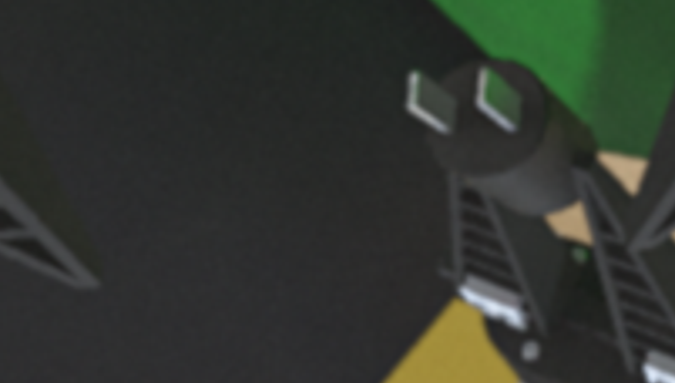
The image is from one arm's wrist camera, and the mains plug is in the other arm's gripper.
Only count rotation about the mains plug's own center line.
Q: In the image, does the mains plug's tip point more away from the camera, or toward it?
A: toward

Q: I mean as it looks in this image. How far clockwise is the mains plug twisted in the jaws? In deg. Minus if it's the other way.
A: -18.9
